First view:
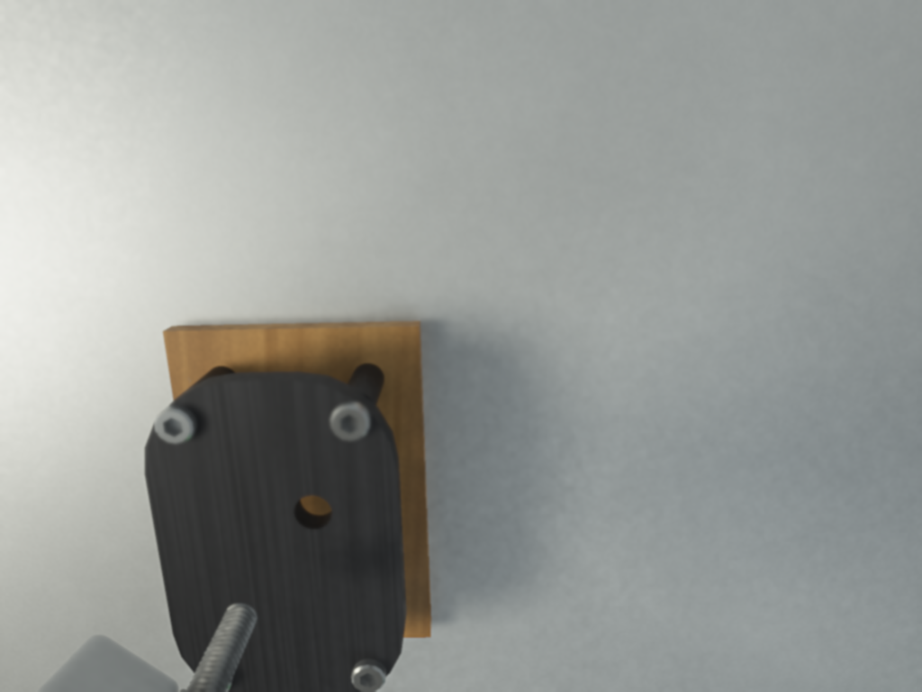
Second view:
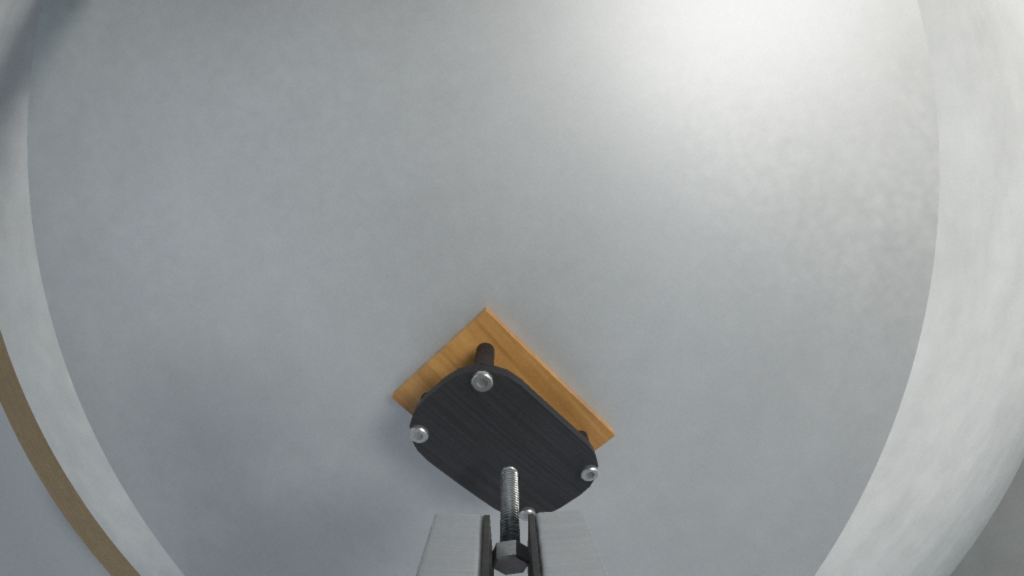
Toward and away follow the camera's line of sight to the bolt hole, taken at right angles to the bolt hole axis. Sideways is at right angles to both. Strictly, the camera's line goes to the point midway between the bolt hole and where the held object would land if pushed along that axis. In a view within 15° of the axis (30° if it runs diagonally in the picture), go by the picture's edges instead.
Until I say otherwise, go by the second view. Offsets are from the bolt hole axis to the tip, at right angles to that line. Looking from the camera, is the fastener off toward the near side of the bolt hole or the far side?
Near side

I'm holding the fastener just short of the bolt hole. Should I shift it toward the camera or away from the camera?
I should shift it away from the camera.
